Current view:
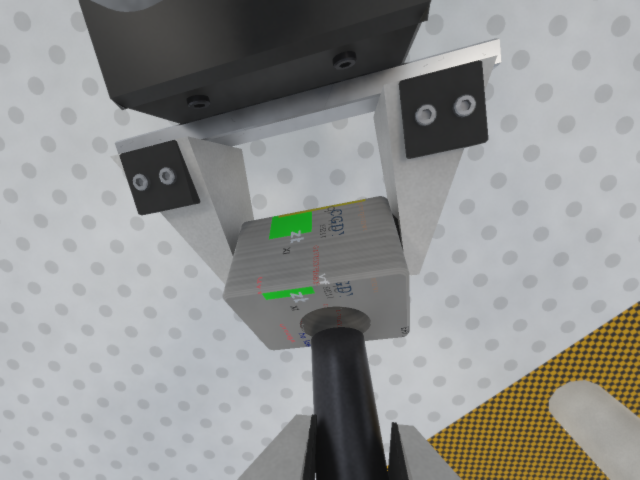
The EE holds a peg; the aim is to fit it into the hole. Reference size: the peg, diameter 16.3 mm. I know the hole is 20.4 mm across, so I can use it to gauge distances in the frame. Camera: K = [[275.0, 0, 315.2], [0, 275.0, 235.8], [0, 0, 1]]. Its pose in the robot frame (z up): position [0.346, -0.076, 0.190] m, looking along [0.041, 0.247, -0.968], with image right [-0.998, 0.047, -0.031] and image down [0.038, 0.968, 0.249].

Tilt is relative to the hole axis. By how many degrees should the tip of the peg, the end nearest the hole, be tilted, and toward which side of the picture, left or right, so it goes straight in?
3° to the right

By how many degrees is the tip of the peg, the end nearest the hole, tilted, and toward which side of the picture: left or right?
3° to the left

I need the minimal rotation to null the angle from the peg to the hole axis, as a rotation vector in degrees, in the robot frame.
[0, 2, -1]

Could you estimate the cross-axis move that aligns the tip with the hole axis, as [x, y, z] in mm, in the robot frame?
[0.6, -7.3, 4.4]

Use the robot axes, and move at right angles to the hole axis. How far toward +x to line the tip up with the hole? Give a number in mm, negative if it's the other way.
0.6

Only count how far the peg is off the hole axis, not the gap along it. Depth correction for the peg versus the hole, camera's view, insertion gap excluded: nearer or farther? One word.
nearer

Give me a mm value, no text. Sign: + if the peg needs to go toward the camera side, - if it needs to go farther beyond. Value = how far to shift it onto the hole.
8.5

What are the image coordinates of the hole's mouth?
(335, 324)

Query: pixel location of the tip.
(337, 339)

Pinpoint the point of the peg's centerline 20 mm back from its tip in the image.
(345, 415)

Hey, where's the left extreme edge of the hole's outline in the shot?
(299, 326)

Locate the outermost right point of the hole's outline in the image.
(370, 323)

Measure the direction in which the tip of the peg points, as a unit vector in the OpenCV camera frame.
[-0.05, -0.71, 0.70]

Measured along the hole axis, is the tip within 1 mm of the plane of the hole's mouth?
yes

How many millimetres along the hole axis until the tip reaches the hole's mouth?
0.6 mm

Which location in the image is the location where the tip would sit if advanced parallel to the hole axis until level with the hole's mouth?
(337, 337)
